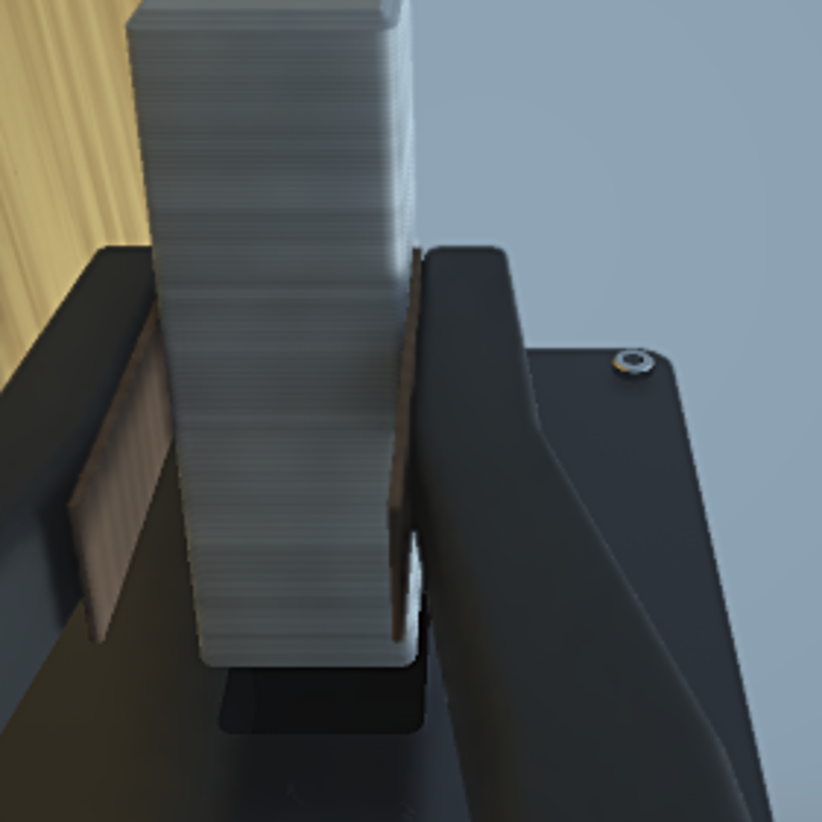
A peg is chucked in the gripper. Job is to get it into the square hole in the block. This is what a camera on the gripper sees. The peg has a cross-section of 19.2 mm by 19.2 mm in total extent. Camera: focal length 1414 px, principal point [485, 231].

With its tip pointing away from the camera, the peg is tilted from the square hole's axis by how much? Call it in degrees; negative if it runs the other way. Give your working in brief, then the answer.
Tip at [318, 602]
50 mm back along its center line: [285, 112]
If it were straight, that would be at [285, 112]
The difference has a component of 0.1 px towards the camera
At about 4.75 px/mm, that's 0.1 / 4.75 = 0.0 mm
Its tail end leans asin(0.0 / 50) = 0° that way
Final answer: 0

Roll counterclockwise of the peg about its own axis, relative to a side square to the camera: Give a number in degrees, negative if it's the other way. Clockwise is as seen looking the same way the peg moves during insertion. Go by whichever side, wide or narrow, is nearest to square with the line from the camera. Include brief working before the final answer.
Across its tip, its midline runs from [230, 602] to [407, 602]
Square to the camera, that would run from [229, 611] to [407, 593]
So it's rolled about 9° clockwise
Final answer: -9

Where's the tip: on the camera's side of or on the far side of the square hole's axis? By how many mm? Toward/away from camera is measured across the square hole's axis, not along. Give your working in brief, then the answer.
Tip at [318, 602], square hole at [329, 658]
Gap along the axis ≈ 9.1 mm
Pushed straight in, it lands at [323, 674]
Its miss has a component of 15.1 px towards the camera
Scale that way ≈ 7.33 px/mm
Offset = 15.1 / 7.33 = 2.1 mm
Final answer: 2.1 mm to the camera's side

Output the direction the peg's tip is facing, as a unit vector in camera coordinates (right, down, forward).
[0.00, 0.89, 0.45]
